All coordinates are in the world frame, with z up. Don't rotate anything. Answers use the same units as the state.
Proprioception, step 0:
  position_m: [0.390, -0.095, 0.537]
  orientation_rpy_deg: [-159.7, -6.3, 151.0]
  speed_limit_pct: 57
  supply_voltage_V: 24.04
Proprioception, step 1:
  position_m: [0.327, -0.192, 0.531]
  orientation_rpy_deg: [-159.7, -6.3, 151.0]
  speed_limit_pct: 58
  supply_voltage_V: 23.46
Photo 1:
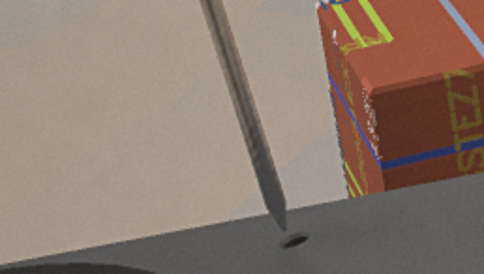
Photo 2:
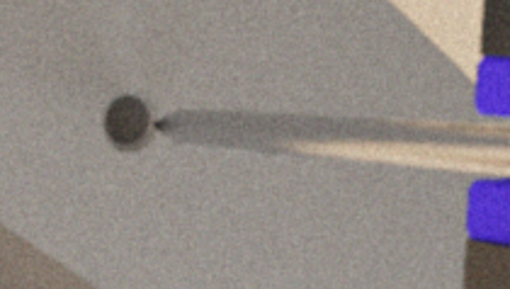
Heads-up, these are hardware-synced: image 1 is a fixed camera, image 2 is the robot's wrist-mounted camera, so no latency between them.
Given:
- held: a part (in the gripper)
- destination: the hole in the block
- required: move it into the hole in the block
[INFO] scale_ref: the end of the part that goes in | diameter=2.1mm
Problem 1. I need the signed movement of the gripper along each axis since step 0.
[-0.063, -0.097, -0.006]

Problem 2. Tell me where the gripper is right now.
[0.327, -0.192, 0.531]

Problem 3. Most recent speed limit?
58%

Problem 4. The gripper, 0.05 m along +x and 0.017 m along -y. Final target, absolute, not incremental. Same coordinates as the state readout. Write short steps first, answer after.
Now at [0.327, -0.192, 0.531]
Move by [0.050, -0.017, 0.000]
x: 0.327 + 0.050 = 0.377
y: -0.192 - 0.017 = -0.209
z: 0.531 + 0.000 = 0.531
Answer: [0.377, -0.209, 0.531]
